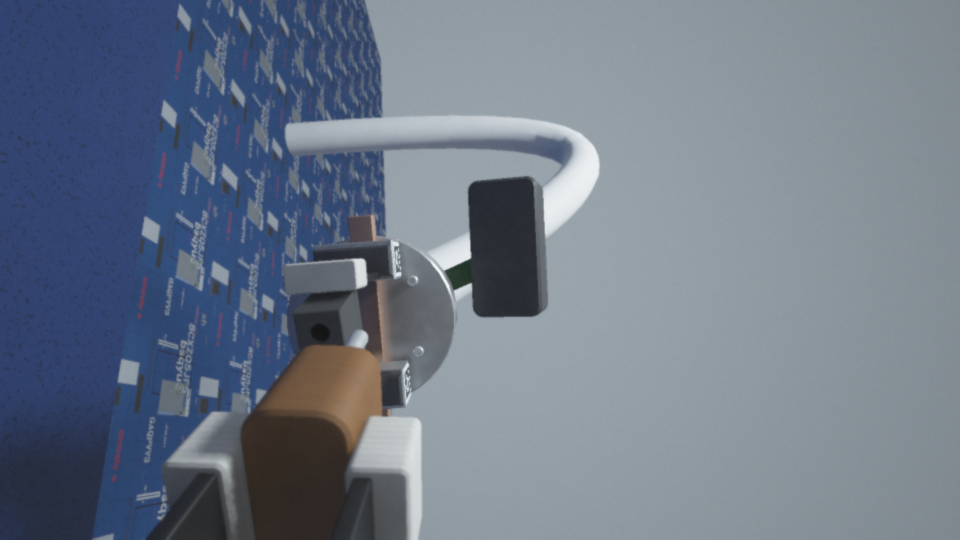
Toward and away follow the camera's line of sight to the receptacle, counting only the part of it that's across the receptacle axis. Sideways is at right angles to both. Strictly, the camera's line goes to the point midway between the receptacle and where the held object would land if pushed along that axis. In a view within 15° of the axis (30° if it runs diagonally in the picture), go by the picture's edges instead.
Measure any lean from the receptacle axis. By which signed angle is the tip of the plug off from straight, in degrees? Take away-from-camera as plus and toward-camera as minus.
-4°
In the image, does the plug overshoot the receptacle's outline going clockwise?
Yes.
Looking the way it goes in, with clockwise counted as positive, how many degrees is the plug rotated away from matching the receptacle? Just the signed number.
+6
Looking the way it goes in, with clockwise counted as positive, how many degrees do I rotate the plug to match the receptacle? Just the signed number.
-6
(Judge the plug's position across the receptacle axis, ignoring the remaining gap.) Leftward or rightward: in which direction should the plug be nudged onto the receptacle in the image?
Leftward
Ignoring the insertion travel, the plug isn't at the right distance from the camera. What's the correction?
Move it farther from the camera.
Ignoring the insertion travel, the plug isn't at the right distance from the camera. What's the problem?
It's too close to the camera.
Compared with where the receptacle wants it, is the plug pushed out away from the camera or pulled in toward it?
Pulled in
